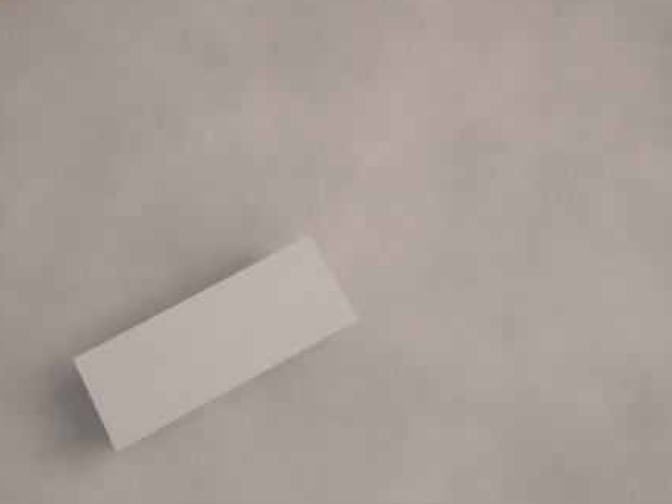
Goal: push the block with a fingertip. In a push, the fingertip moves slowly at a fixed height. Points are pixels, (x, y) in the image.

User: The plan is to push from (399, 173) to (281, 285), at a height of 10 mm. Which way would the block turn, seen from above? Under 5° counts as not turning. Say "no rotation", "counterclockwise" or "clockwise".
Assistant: no rotation
